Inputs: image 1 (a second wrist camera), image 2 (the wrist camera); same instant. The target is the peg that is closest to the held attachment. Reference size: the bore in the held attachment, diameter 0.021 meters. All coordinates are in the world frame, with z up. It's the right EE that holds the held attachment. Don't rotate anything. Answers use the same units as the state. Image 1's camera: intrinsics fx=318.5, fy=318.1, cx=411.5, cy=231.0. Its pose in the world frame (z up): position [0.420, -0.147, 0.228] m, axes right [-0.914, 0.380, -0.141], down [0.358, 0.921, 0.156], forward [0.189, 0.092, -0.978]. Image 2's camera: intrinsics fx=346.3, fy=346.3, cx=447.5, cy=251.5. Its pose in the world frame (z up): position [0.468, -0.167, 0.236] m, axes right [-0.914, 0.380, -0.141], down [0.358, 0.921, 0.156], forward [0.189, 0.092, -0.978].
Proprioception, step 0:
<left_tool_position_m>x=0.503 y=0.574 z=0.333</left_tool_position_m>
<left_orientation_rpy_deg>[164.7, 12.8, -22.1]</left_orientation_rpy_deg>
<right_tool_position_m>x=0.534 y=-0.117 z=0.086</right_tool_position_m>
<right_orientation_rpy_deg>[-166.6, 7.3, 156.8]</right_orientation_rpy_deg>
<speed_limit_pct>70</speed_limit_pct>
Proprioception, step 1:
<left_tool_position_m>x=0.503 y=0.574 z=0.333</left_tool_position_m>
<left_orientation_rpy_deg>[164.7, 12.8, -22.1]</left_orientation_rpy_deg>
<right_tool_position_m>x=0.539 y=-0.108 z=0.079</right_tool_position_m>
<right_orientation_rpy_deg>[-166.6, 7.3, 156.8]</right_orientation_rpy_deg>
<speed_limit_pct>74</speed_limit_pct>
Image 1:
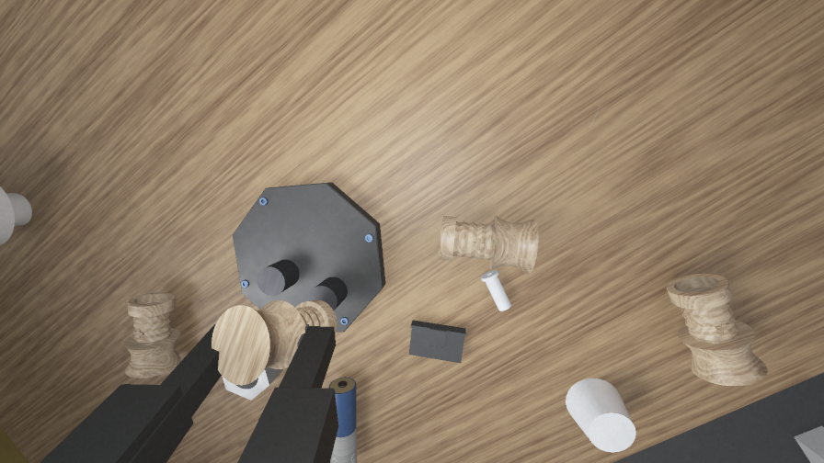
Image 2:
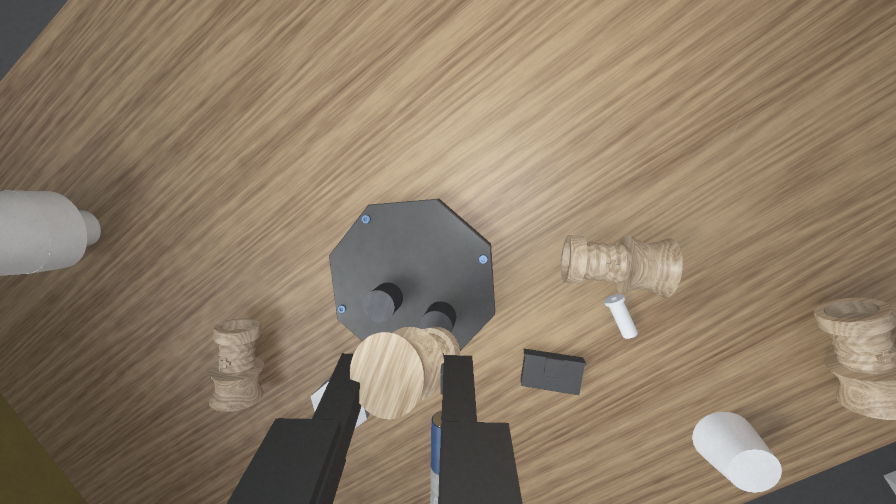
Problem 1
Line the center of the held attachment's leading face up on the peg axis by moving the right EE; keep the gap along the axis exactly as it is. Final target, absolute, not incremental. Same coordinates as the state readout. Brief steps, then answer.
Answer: Now at x=0.539 y=-0.108 z=0.079
Move by x=-0.001 y=-0.010 z=0.000
x: 0.539 - 0.001 = 0.538
y: -0.108 - 0.010 = -0.118
z: 0.079 + 0.000 = 0.079
Answer: x=0.538 y=-0.118 z=0.079
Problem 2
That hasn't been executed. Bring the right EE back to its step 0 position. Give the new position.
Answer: x=0.534 y=-0.117 z=0.086
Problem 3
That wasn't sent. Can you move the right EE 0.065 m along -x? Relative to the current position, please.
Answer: x=-0.065 y=0.000 z=0.000
